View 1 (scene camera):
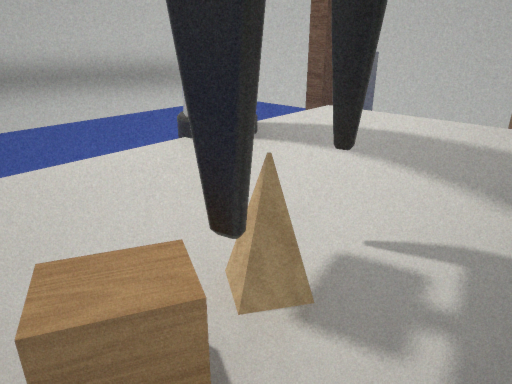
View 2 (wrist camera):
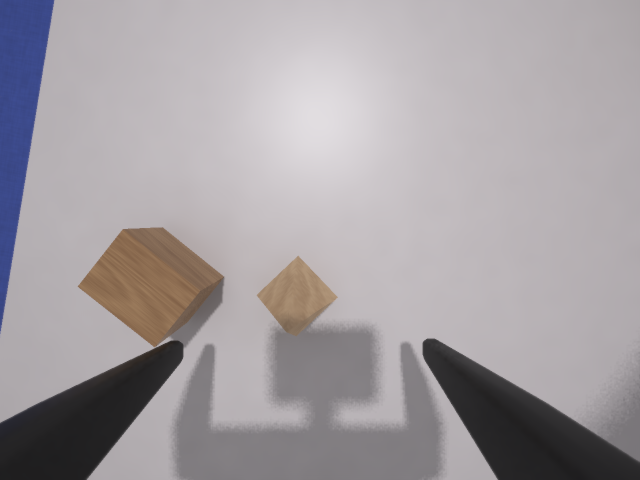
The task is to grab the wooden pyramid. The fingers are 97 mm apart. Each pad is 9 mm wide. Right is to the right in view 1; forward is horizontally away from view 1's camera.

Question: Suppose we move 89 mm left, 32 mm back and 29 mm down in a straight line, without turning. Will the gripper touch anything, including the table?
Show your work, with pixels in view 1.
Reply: Path of the gripper's tip: (302, 179) to (40, 294)
Height above the table: 49 mm to 20 mm
After 36 mm, a finger hits the block at (102, 298).
Answer: Yes
